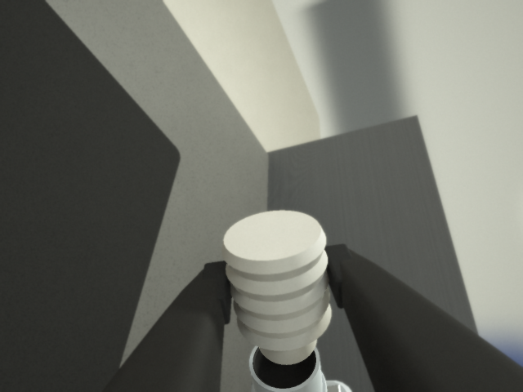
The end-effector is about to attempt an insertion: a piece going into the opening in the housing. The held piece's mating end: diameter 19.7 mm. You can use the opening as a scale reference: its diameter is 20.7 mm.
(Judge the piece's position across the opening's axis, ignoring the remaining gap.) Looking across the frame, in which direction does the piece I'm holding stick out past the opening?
To the right.
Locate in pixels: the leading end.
(287, 340)
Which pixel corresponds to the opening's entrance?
(284, 358)
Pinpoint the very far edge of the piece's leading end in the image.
(284, 320)
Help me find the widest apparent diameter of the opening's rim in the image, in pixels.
60
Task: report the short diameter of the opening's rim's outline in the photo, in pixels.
51
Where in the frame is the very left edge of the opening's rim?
(254, 363)
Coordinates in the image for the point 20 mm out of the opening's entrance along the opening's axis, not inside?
(277, 314)
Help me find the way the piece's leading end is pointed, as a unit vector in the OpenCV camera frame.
[0.14, 0.91, 0.39]
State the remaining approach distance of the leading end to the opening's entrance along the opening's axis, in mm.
8.2 mm
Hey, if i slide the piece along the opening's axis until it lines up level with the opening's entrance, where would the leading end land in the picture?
(290, 358)
